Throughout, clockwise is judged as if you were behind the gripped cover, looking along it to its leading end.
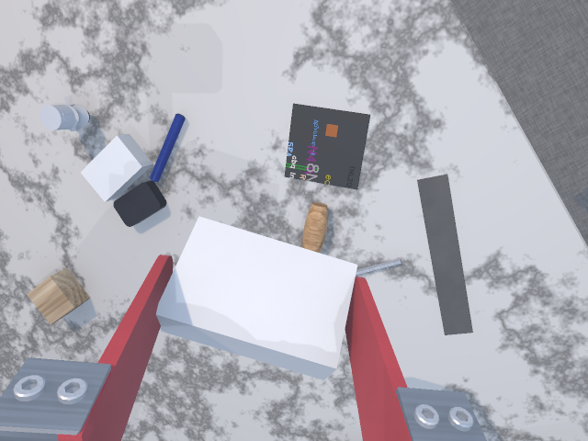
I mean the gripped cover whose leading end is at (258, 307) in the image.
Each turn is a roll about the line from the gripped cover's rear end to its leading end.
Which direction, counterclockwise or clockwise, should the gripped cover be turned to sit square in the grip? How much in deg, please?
counterclockwise, 12°
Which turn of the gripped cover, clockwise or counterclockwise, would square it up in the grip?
counterclockwise
